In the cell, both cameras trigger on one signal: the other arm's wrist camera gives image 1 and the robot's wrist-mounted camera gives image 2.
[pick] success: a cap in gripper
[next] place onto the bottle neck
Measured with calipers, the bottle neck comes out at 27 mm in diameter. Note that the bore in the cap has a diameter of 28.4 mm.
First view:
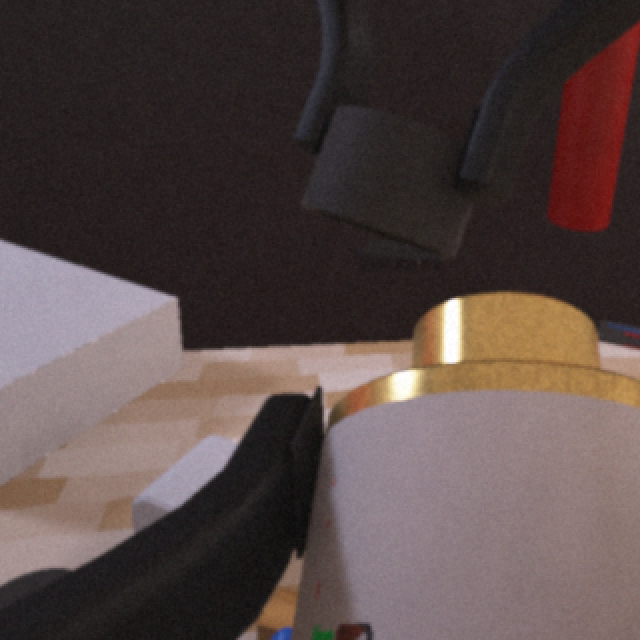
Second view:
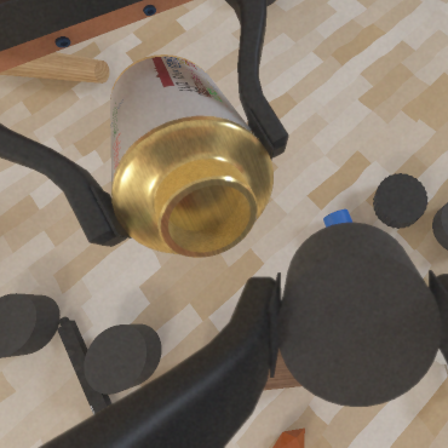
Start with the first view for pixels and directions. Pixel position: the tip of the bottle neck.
[504, 336]

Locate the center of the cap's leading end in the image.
[378, 232]

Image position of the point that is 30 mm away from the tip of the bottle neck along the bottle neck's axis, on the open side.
[501, 184]

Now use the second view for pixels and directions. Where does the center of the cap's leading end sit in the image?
[350, 284]

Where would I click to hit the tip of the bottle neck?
[211, 219]

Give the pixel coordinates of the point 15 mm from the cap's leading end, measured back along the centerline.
[356, 316]

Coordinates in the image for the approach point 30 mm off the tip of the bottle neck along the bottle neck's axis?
[242, 301]

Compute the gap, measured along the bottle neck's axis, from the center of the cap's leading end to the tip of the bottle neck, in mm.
29.9

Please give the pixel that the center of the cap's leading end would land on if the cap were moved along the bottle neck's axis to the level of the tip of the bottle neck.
[302, 216]

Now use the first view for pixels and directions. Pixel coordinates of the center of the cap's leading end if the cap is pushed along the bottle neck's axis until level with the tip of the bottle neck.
[358, 374]

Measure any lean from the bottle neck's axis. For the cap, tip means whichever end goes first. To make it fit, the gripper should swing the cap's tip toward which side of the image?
Right

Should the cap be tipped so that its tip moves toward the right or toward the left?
Its tip should move toward the right.

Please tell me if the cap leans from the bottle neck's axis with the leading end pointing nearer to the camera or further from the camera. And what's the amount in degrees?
31.6 degrees further

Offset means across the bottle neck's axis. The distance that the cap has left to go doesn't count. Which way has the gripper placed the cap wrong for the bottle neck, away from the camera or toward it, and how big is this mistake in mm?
Away from the camera, 17.3 mm.

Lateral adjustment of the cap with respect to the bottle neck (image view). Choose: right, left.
Right

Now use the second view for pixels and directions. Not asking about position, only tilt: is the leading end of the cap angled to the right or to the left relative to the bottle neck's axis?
right
